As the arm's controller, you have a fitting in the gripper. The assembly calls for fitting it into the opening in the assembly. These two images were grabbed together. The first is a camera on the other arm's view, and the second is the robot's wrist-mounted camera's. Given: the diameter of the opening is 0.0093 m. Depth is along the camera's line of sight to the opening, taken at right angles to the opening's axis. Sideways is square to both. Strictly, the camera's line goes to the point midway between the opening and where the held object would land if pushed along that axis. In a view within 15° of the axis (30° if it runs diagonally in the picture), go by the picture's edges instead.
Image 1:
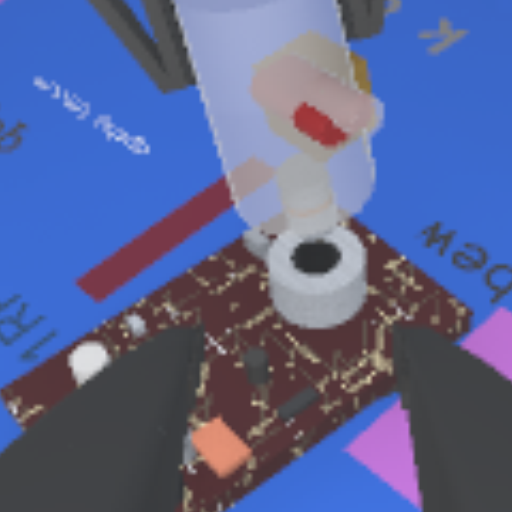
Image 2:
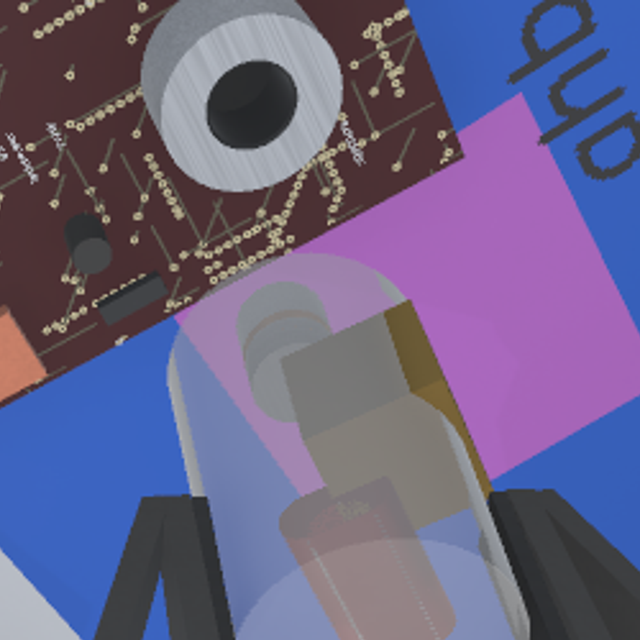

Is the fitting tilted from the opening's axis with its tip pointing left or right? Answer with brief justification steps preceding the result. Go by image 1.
Tip at (314, 222)
30 mm back along its center line: (280, 92)
If it were straight, that would be at (302, 88)
The difference has a component of 23.2 px left
At about 6.35 px/mm, that's 23.2 / 6.35 = 3.7 mm
Its rear end leans asin(3.7 / 30) = 7° that way, so its tip points right
=> right
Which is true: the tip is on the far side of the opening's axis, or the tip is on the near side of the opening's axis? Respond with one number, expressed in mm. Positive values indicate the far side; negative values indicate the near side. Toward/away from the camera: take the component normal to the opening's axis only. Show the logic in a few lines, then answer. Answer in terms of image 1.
Image 1: tip at (314, 222), opening at (315, 256)
Image 2: tip at (279, 319), opening at (251, 105)
Let g be the gap along the axis, d the offset away from image 1's camera, and s the offset to the right in image 1
s ≈ 0.2 mm
In image 1 it looks 6.1 mm out along the axis: 0.69 g + 0.73 d = 6.1
In image 2 it looks 19.5 mm out along the axis: 0.47 g - 0.65 d + 0.59 s = 19.5
Solving: g = 22.9 mm, d = -13.3 mm
=> -13.3
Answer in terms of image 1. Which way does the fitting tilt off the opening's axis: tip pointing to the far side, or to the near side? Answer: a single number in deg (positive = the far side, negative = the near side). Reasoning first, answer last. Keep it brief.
Tip at (314, 222)
30 mm back along its center line: (280, 92)
If it were straight, that would be at (302, 88)
The difference has a component of 0.3 px to the near side
At about 3.8 px/mm, that's 0.3 / 3.8 = 0.1 mm
Its rear end leans asin(0.1 / 30) = 0° that way
=> 0
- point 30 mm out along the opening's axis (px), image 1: (306, 144)
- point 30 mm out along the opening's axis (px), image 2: (331, 234)
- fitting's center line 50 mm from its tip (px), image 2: (370, 627)
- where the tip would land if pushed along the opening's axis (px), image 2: (226, 218)
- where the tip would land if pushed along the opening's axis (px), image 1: (321, 306)
